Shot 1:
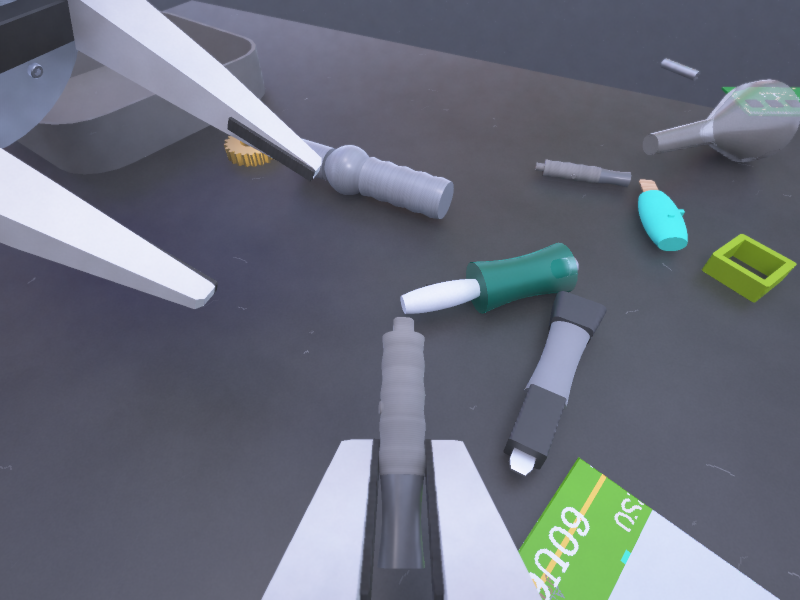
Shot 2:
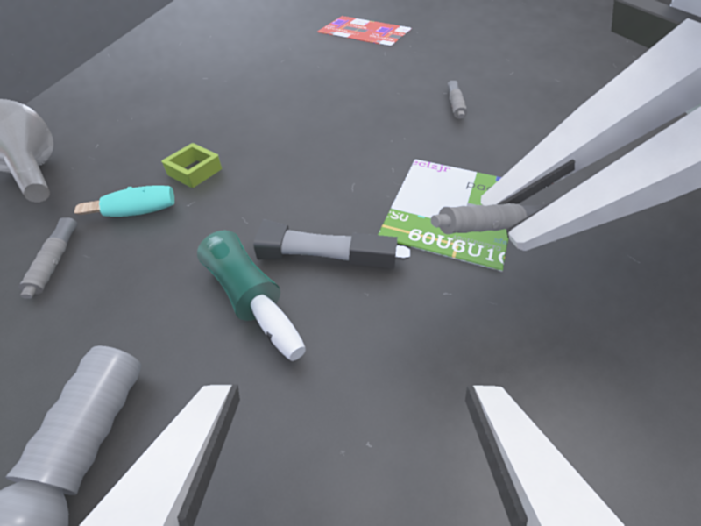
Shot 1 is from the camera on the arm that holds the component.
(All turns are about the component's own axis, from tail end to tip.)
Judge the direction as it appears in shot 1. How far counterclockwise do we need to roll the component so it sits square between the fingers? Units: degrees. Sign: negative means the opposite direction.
12
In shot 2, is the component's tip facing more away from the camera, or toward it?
Toward
